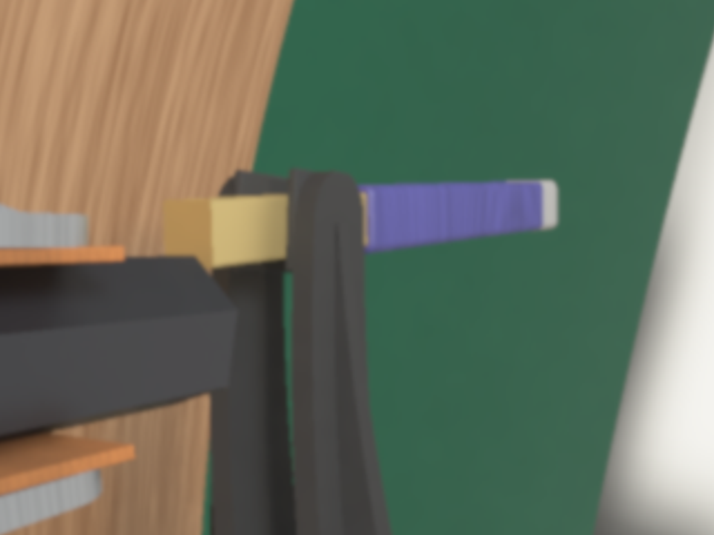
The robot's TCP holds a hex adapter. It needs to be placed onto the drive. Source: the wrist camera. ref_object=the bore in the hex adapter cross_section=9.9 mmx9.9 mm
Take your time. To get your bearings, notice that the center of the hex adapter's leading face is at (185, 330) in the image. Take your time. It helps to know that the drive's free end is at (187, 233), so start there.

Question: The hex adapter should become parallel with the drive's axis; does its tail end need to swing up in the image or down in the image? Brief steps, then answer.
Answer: Leading end at (185, 330)
30 mm back along its center line: (26, 350)
If it were straight, that would be at (27, 365)
The difference has a component of 15.5 px up in the image
At about 9.19 px/mm, that's 15.5 / 9.19 = 1.7 mm
Its tail end leans asin(1.7 / 30) = 3° that way, so its leading end points down in the image
Final answer: Down

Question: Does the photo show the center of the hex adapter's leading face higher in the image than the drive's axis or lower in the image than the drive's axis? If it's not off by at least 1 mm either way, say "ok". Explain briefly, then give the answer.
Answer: Leading end at (185, 330), drive at (187, 233)
Gap along the axis ≈ 6.5 mm
Pushed straight on, it lands at (214, 324)
Its miss has a component of 93.5 px down in the image
Scale that way ≈ 7.29 px/mm
Offset = 93.5 / 7.29 = 12.8 mm
Final answer: Lower

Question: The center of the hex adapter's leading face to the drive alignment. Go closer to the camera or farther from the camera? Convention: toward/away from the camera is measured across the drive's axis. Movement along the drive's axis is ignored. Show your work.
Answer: Leading end at (185, 330), drive at (187, 233)
Gap along the axis ≈ 6.5 mm
Pushed straight on, it lands at (214, 324)
Its miss has a component of 14.3 px closer to the camera
Scale that way ≈ 5.11 px/mm
Offset = 14.3 / 5.11 = 2.8 mm
Final answer: Farther

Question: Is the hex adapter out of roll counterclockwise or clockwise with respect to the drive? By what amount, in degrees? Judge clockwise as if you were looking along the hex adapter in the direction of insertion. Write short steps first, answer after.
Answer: Across its leading end, its midline runs from (178, 399) to (195, 259)
Matched to the drive, that would run from (189, 402) to (184, 257)
So it's rolled about 13° clockwise
Final answer: 13° clockwise
